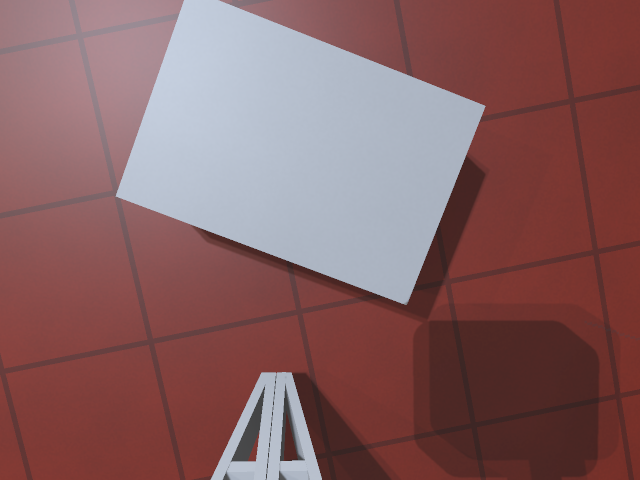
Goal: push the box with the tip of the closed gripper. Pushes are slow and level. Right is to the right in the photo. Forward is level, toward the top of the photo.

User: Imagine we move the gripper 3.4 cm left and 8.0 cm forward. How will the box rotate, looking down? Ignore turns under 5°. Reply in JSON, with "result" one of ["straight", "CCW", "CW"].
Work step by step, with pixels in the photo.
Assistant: The push goes from (277, 385) to (146, 90).
In the photo, it goes mostly up.
The center of mass is at (302, 159).
The push's line passes left of the center of mass.
Pushing up, left of the center of mass, turns it clockwise.
Answer: {"result": "CW"}

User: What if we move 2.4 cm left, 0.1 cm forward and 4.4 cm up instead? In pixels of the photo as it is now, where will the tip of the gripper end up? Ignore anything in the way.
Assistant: (129, 470)
